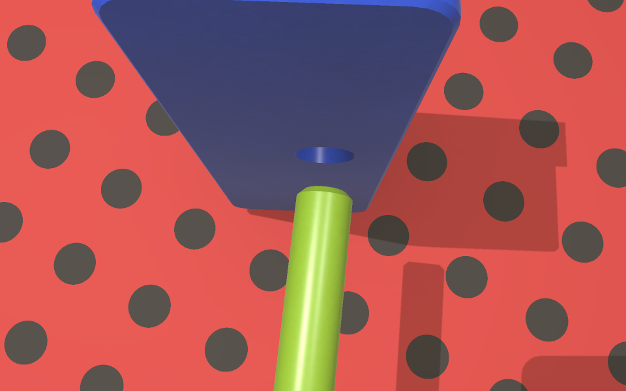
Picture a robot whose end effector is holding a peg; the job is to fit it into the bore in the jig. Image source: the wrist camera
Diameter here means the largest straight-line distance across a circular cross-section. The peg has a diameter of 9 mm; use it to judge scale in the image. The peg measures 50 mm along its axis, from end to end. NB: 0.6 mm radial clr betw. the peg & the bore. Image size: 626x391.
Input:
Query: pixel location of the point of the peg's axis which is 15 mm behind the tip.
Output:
(315, 285)
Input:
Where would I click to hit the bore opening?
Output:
(324, 155)
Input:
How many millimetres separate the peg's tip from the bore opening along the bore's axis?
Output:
7.0 mm
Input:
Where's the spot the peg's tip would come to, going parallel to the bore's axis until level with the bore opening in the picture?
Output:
(326, 149)
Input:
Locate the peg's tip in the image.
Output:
(325, 191)
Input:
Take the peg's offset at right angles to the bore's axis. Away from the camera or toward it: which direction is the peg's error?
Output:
Toward the camera.
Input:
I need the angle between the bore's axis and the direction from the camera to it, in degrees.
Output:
74.7
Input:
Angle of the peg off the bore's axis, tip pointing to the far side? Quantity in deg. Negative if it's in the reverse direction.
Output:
2.6
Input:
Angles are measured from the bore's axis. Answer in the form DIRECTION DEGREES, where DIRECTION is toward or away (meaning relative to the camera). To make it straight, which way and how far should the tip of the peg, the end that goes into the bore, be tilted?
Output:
toward 2.6
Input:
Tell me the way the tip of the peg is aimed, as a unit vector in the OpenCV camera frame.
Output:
[0.11, -0.97, 0.24]
